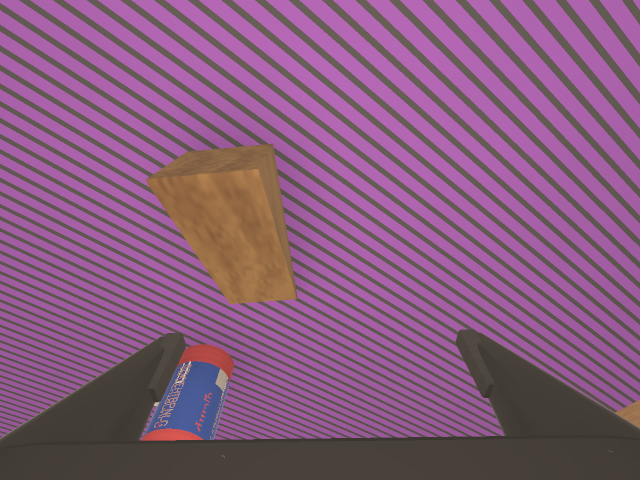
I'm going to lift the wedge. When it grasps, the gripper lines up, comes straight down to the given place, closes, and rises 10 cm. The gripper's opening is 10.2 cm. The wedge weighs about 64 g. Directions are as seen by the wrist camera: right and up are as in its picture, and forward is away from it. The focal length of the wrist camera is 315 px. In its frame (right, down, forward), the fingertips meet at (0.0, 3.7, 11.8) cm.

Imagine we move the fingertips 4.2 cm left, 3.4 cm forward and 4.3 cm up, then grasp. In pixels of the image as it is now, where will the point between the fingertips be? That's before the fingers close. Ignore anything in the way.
(234, 227)

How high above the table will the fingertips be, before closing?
2.8 cm

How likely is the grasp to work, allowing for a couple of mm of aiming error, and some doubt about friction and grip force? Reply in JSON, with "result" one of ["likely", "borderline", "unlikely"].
{"result": "likely"}

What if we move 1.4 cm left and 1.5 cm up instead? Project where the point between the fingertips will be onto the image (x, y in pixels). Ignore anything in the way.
(283, 296)

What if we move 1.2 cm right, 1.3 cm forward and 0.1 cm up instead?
(350, 325)

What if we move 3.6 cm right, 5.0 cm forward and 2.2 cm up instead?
(387, 266)

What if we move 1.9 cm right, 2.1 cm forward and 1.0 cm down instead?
(364, 345)

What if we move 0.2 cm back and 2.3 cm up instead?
(320, 276)

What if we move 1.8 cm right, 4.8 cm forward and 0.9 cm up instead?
(355, 292)

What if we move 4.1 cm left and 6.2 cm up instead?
(210, 171)

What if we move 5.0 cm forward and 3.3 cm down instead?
(320, 370)
